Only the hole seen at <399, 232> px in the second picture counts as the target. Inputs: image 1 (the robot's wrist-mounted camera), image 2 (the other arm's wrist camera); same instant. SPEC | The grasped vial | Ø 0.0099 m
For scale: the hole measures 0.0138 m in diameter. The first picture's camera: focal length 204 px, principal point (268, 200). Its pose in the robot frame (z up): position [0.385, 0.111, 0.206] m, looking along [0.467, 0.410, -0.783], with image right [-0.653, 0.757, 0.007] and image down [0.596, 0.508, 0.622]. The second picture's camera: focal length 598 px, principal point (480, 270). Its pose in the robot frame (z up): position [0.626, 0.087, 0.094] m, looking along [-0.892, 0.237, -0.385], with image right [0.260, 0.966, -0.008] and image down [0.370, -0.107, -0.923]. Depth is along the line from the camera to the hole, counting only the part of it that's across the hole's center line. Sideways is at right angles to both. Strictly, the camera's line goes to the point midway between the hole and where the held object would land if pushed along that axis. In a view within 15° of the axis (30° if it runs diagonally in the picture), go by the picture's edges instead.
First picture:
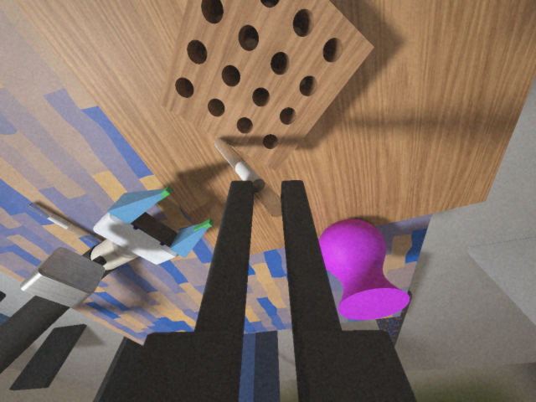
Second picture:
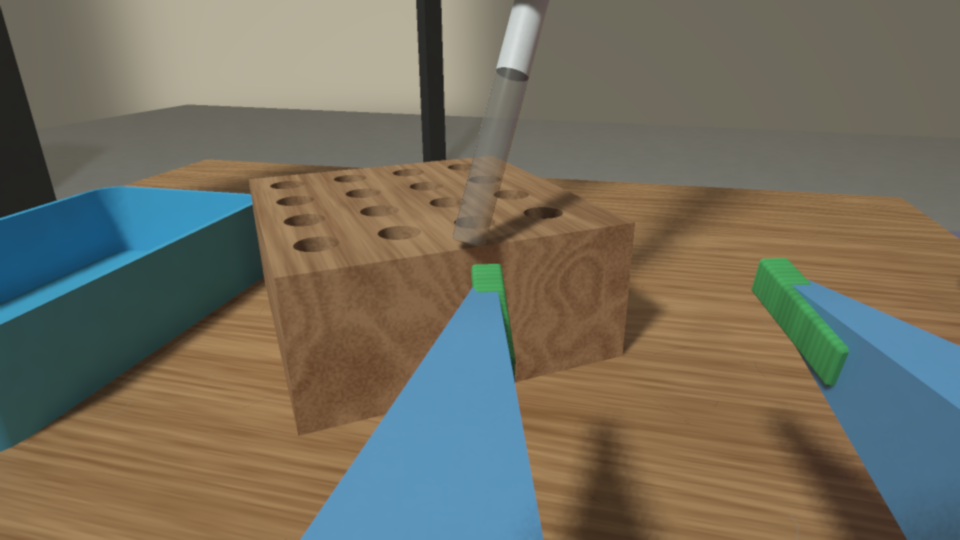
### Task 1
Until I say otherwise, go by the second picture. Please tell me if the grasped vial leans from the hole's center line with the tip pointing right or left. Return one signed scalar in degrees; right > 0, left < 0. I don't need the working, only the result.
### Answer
-17
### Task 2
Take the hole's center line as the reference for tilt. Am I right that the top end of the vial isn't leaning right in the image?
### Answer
No
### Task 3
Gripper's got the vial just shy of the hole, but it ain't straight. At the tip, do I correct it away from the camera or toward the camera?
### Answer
Away
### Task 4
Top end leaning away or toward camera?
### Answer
away
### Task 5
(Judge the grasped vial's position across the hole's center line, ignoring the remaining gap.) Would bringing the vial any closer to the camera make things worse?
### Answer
Yes
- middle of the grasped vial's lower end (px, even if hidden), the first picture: (219, 142)
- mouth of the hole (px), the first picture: (216, 107)
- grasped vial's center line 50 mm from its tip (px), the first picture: (241, 166)
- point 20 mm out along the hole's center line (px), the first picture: (211, 115)
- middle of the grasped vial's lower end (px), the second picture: (467, 243)
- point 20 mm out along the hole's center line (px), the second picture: (395, 170)
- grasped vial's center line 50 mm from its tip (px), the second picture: (511, 78)
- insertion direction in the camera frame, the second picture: [0.01, 0.92, 0.38]
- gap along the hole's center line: 2 mm
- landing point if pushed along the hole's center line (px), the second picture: (468, 250)
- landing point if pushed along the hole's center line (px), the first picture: (219, 141)
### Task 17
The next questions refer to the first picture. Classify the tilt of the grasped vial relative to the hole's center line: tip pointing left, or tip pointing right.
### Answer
left
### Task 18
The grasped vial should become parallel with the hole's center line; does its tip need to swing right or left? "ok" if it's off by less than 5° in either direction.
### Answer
right
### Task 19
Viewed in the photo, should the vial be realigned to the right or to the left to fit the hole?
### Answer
Left
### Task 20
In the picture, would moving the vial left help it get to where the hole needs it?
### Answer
Yes
